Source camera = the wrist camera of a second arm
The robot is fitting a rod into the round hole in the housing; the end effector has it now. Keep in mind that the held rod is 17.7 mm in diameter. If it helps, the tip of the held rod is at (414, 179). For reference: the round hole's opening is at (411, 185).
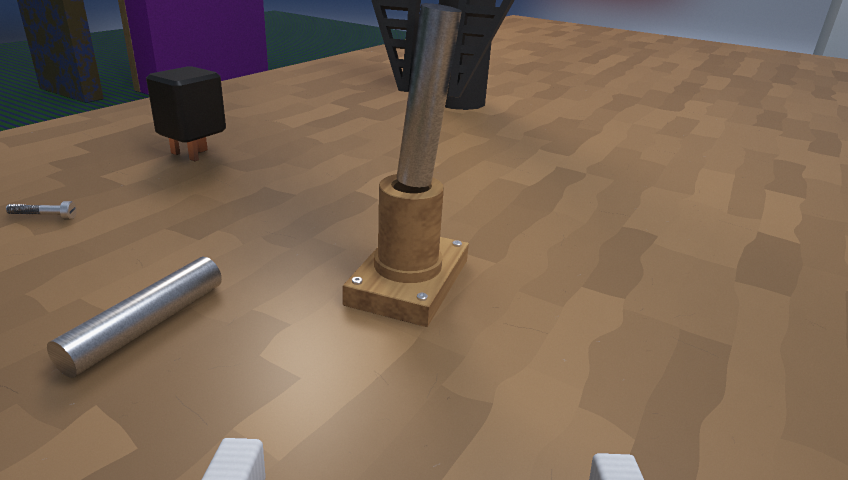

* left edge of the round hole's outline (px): (393, 184)
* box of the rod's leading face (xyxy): [396, 172, 431, 187]
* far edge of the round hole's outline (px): (411, 178)
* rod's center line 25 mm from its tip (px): (421, 131)
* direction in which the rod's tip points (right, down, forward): [-0.15, 0.86, 0.48]
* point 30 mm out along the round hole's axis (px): (414, 126)
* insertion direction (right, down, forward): [-0.05, 0.88, 0.48]
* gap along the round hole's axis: 3.1 mm
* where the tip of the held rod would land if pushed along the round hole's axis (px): (413, 185)

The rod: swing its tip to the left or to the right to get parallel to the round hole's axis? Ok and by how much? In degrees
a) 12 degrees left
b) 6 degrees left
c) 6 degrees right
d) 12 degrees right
c

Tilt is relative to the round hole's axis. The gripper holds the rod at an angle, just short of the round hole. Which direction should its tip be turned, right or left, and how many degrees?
Right, 6 degrees
